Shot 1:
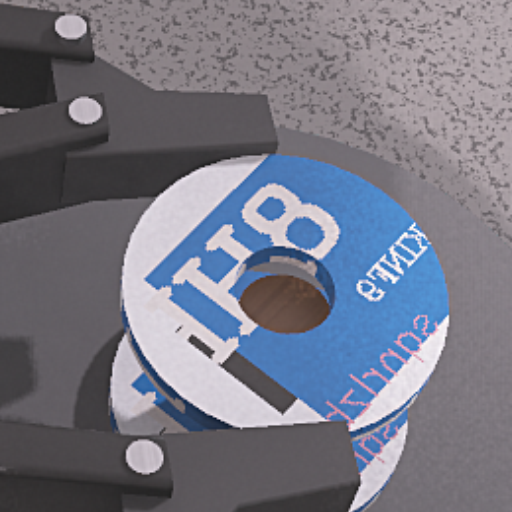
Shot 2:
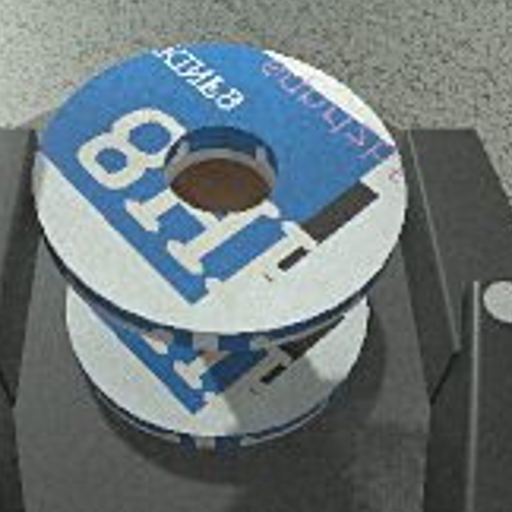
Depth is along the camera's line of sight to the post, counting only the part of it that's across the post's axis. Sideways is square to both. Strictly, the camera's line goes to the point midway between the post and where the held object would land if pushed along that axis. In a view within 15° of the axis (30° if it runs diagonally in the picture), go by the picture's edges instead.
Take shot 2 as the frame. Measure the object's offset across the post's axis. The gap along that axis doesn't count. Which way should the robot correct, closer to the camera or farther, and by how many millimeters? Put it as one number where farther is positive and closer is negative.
+1.1 mm

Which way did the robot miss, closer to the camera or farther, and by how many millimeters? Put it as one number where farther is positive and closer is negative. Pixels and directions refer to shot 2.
-1.1 mm

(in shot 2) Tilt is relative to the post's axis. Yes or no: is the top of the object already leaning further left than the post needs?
no
